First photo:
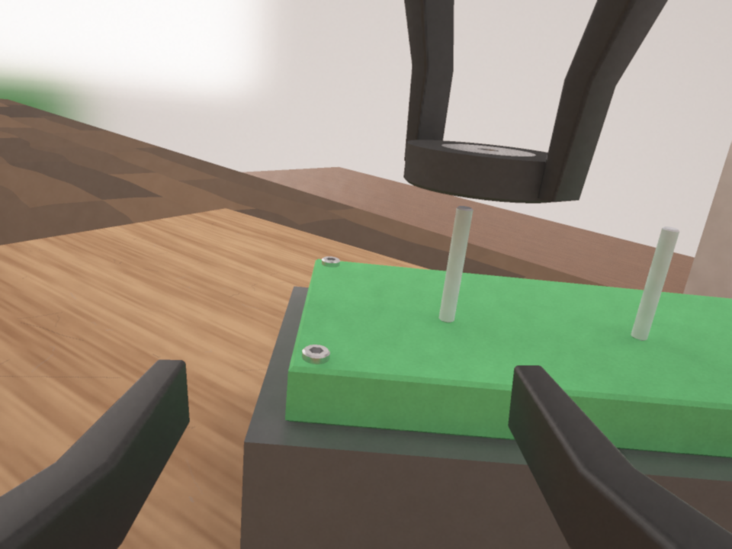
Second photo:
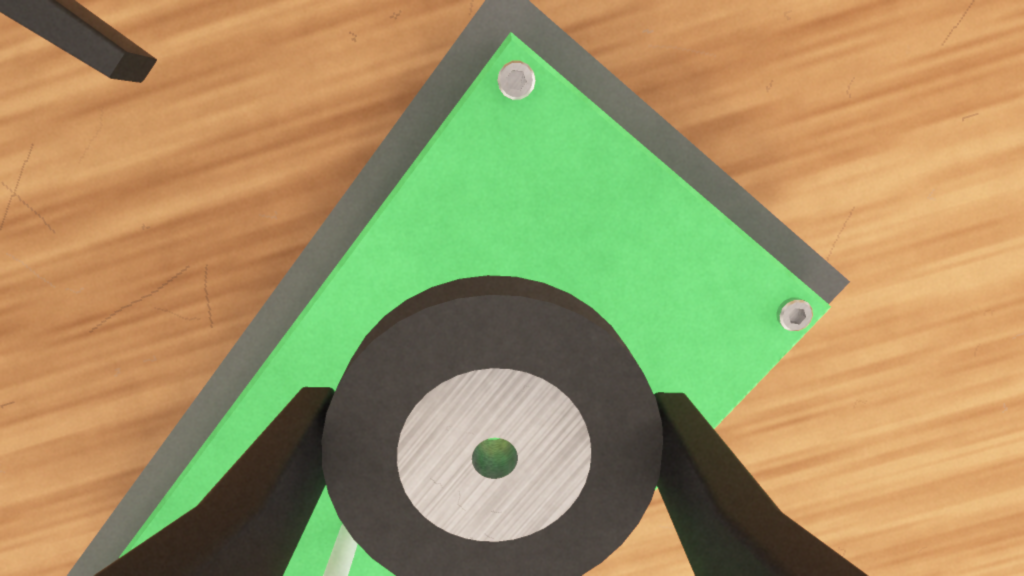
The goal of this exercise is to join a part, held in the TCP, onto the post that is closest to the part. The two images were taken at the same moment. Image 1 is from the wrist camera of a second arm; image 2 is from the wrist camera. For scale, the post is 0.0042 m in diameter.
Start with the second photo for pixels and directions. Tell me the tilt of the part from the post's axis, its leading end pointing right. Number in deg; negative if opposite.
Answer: -1.5

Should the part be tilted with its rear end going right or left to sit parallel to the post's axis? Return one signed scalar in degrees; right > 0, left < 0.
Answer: -1.5

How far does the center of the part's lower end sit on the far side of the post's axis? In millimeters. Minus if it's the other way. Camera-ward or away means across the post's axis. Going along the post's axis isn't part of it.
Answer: -1

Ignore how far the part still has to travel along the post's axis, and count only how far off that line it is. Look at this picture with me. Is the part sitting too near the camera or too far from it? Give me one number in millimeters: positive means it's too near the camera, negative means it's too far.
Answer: +1 mm

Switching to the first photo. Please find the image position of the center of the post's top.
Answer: (465, 207)

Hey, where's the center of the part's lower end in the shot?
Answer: (482, 187)

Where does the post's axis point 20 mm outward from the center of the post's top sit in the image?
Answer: (478, 127)

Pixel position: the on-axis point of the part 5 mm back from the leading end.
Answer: (485, 166)

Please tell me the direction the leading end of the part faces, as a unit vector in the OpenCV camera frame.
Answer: [-0.09, 0.95, 0.31]

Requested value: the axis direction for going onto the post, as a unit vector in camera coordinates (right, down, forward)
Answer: [-0.10, 0.94, 0.33]

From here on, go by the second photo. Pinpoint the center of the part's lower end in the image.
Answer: (492, 421)

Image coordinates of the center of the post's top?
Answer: (528, 404)

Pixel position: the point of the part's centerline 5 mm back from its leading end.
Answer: (493, 440)

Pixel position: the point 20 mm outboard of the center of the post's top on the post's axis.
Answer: (538, 486)

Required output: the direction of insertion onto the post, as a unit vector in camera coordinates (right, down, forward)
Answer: [-0.03, -0.27, 0.96]

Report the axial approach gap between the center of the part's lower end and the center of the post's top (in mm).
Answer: 6

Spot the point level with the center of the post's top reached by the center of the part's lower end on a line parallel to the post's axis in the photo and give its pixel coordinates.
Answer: (492, 399)

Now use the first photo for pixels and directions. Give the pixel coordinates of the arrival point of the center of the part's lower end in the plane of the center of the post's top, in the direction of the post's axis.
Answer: (477, 212)

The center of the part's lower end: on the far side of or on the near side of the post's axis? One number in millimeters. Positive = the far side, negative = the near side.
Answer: -4

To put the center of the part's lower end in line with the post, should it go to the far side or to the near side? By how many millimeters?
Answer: 4 mm to the far side

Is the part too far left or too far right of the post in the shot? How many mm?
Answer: Right, 3 mm

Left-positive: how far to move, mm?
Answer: 3 mm

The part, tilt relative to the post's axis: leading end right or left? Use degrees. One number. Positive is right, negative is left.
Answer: 1.2
